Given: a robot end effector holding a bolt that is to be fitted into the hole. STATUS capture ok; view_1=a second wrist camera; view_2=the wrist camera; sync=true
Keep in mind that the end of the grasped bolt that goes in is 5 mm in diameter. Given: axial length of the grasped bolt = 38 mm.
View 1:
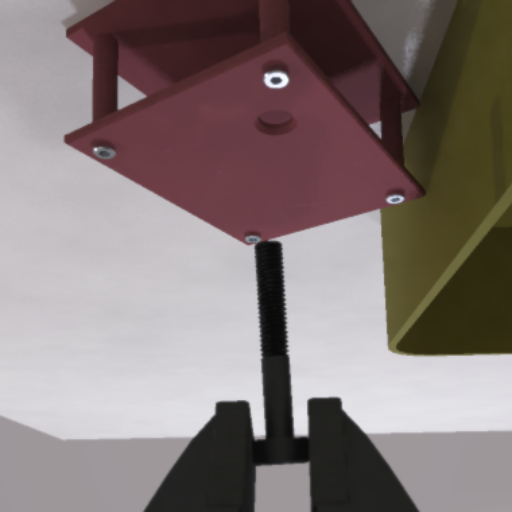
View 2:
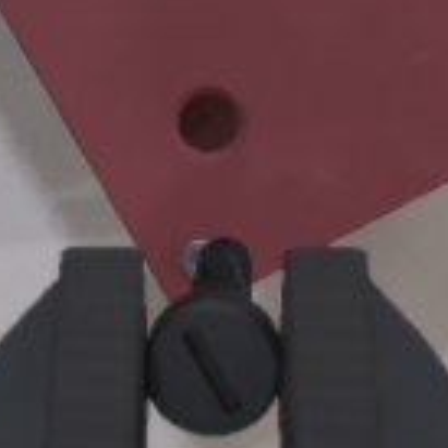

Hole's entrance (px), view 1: (275,123)
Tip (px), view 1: (268,244)
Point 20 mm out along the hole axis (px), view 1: (279,223)
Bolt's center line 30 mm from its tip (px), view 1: (278,419)
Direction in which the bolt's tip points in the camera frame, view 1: [-0.06, -0.99, 0.09]
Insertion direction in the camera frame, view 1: [-0.03, -0.99, 0.15]
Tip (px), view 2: (224,262)
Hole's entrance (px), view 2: (207,125)
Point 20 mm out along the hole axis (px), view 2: (207,161)
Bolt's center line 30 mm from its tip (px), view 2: (215,343)
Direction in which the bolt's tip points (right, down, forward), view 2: [0.04, -0.19, 0.98]
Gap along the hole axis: 2.7 cm
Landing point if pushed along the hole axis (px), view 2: (223,197)
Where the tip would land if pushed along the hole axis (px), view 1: (264,98)
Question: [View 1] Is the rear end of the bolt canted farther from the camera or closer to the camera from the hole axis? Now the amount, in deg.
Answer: Farther, 3 degrees
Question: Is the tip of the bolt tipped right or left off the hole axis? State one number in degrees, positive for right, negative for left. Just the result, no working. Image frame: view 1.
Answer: -2
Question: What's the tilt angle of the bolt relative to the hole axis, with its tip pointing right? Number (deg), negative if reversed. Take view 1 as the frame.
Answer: -2
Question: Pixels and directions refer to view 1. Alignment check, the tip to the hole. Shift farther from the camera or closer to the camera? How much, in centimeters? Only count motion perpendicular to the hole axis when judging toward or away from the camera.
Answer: Farther, 0.8 cm
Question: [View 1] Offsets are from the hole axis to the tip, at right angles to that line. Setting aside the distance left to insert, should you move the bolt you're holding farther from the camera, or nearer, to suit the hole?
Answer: Farther
